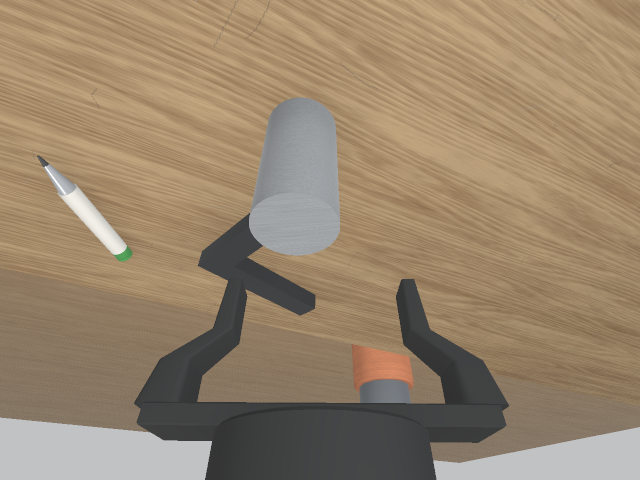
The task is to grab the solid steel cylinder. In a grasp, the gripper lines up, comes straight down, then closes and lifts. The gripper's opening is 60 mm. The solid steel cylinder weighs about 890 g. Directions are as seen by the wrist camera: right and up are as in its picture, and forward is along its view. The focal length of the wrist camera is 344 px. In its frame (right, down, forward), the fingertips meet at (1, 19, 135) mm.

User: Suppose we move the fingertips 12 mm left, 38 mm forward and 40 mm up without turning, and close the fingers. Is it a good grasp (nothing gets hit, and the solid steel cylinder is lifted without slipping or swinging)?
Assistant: Yes.

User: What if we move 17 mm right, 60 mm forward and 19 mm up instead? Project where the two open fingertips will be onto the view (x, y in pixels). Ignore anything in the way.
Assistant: (298, 239) and (404, 239)

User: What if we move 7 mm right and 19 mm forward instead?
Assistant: (269, 282) and (404, 282)

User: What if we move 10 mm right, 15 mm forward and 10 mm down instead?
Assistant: (275, 306) and (412, 307)

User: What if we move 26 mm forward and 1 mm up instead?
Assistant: (257, 279) and (385, 279)
